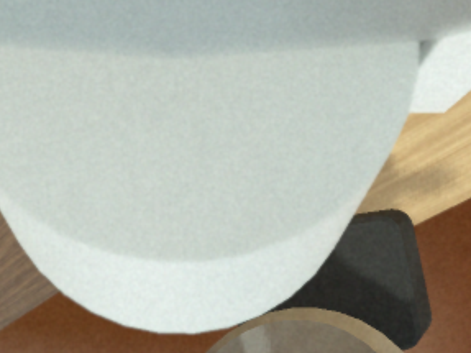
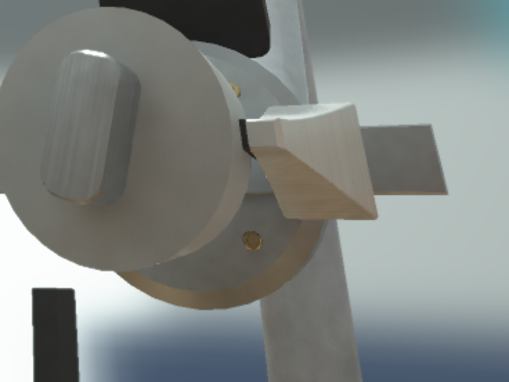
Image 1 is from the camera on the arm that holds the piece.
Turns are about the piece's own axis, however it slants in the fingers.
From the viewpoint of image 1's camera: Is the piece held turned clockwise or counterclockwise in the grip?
Counterclockwise
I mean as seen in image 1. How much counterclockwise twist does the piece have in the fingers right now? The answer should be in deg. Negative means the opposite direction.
15
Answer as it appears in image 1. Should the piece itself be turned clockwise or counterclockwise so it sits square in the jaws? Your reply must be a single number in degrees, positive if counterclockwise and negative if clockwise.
-15
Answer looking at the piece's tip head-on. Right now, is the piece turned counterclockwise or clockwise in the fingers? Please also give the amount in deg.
Clockwise, 15°
